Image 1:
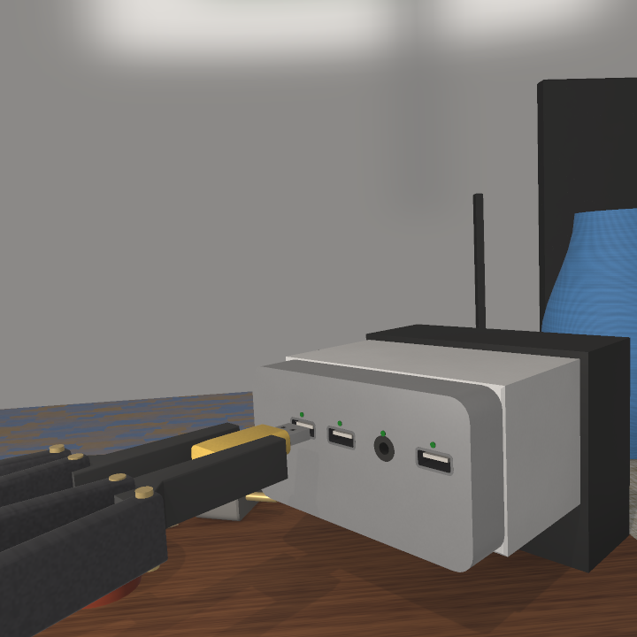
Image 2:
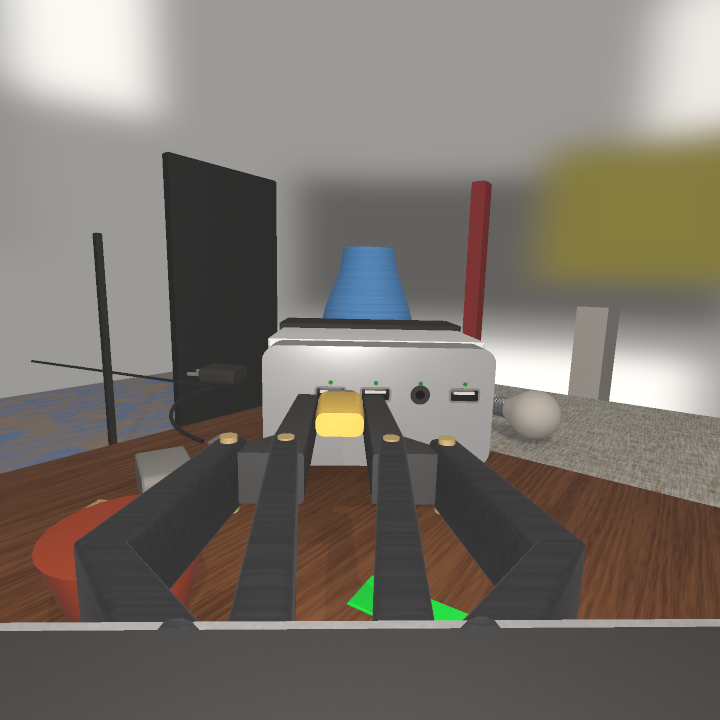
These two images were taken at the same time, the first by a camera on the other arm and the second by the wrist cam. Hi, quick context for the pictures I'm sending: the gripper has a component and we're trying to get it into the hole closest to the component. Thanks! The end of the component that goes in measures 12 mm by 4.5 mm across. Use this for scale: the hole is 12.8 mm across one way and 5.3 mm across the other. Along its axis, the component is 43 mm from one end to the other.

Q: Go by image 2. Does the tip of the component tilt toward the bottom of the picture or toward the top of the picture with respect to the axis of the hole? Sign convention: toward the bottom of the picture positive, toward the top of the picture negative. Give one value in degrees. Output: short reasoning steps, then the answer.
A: Tip at [340, 394]
30 mm back along its center line: [340, 414]
If it were straight, that would be at [340, 414]
The difference has a component of 0.2 px toward the bottom of the picture
At about 2.54 px/mm, that's 0.2 / 2.54 = 0.1 mm
Its back end leans asin(0.1 / 30) = 0° that way
=> 0

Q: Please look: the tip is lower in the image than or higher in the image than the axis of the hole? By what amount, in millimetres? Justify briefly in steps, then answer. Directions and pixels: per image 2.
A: Tip at [340, 394], hole at [330, 393]
Gap along the axis ≈ 6.0 mm
Pushed straight in, it lands at [340, 391]
Its miss has a component of 2.1 px toward the top of the picture
Scale that way ≈ 2.11 px/mm
Offset = 2.1 / 2.11 = 1.0 mm
=> 1.0 mm higher
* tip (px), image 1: [299, 430]
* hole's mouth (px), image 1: [302, 428]
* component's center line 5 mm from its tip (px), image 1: [289, 434]
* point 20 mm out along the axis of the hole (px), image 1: [263, 440]
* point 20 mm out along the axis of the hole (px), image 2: [329, 405]
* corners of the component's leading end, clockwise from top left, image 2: [327, 389], [354, 390], [354, 399], [327, 399]
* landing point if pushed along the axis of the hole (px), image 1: [311, 427]

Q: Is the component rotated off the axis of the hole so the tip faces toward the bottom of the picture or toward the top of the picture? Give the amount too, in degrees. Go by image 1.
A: 0 degrees

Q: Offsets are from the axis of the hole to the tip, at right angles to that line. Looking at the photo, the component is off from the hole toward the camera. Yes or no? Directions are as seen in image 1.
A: Yes
